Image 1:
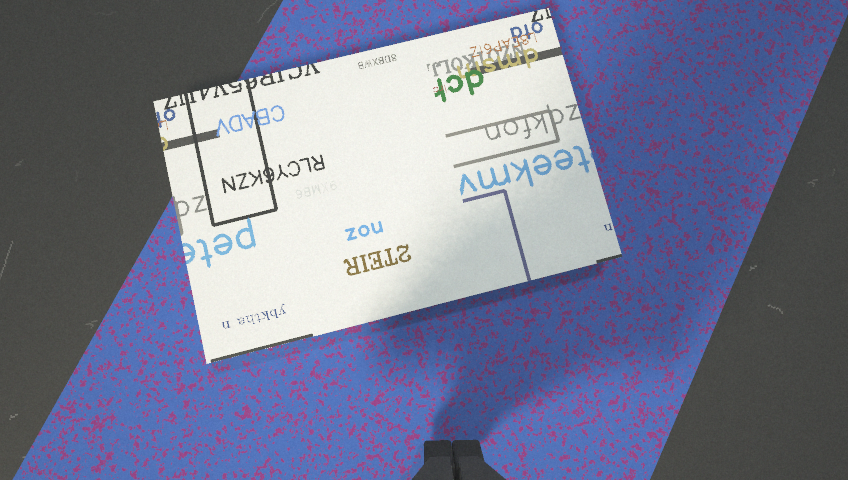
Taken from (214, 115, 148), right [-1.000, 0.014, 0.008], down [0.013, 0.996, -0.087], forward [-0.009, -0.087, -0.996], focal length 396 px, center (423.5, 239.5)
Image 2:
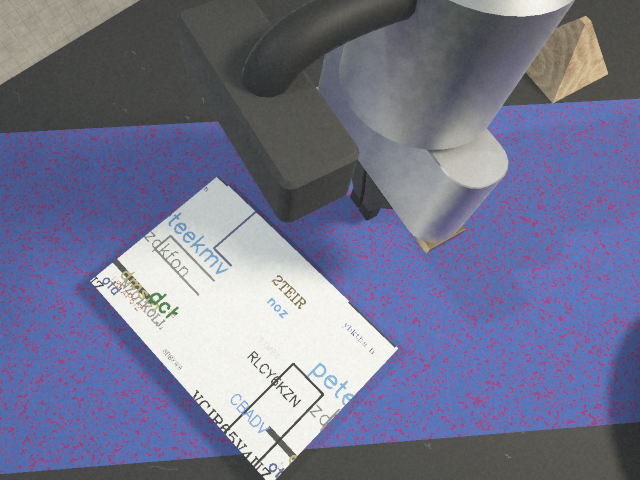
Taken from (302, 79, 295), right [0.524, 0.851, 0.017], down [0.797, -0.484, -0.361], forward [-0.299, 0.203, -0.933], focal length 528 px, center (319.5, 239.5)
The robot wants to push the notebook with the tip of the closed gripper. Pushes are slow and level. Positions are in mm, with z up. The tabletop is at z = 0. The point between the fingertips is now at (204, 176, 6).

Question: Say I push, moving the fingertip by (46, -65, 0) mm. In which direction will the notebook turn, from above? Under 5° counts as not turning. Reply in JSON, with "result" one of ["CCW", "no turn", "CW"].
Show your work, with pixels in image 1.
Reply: The push goes from (451, 451) to (318, 263).
In image 1, it goes mostly up.
The center of mass is at (386, 182).
The push's line passes left of the center of mass.
Pushing up, left of the center of mass, turns it clockwise.
Answer: {"result": "CW"}
